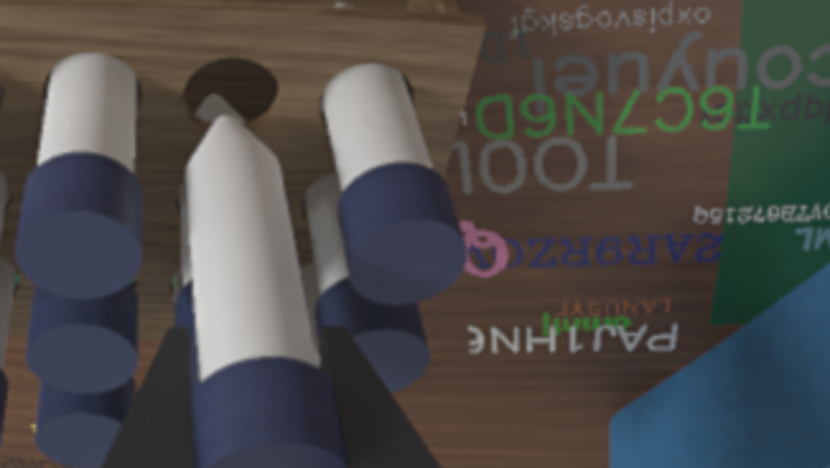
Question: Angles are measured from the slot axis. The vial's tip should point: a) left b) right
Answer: b
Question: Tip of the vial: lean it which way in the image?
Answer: Right
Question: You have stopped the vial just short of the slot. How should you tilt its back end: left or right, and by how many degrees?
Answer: Left, 2°
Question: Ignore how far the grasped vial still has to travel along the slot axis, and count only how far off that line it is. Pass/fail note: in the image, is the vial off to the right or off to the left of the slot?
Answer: Off to the left
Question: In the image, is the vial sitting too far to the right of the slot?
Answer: No
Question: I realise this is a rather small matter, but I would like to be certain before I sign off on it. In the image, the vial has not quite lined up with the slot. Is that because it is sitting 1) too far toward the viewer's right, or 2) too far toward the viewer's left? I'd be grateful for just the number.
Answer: 2
